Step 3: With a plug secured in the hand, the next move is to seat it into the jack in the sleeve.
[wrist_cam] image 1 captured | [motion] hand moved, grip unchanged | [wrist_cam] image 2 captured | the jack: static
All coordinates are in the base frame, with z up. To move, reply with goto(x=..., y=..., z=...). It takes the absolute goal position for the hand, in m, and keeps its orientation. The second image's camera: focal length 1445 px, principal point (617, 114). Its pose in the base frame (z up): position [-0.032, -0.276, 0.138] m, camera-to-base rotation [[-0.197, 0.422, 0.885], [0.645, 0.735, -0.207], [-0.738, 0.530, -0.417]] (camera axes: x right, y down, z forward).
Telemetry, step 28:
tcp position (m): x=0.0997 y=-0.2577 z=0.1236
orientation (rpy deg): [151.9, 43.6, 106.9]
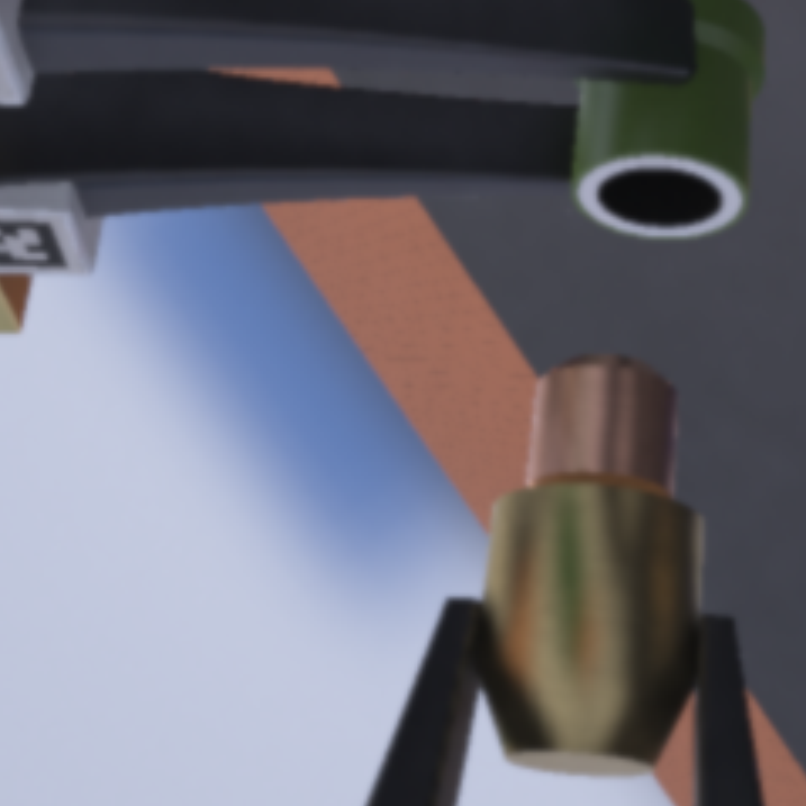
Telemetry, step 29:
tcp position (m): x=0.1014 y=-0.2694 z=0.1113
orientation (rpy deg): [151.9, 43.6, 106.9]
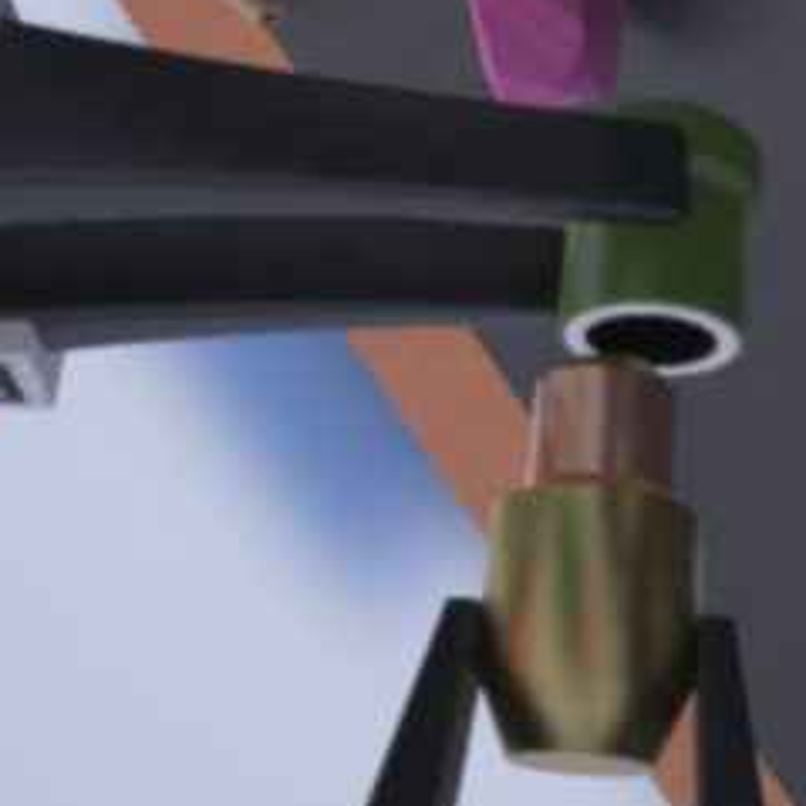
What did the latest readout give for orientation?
[151.9, 43.6, 106.9]

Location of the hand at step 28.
x=0.0997 y=-0.2577 z=0.1236
